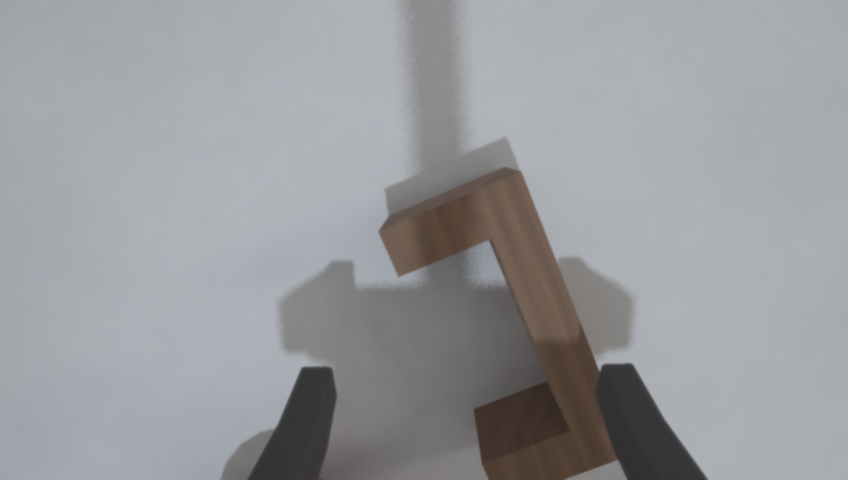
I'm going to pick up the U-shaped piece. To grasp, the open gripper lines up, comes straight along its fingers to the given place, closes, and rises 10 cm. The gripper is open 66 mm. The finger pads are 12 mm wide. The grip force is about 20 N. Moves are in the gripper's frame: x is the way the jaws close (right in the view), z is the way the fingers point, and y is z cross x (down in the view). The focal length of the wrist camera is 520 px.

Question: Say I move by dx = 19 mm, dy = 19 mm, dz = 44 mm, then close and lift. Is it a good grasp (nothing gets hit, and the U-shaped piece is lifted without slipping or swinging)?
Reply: Yes
